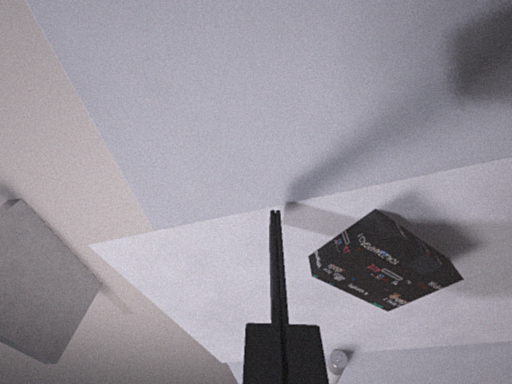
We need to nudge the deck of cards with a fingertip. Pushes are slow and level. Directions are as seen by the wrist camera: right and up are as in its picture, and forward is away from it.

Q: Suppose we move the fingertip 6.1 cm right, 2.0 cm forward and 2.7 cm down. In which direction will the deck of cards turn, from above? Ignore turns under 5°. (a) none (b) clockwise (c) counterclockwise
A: a

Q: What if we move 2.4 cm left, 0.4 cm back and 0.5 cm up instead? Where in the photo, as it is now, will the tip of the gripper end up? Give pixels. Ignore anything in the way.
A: (235, 214)
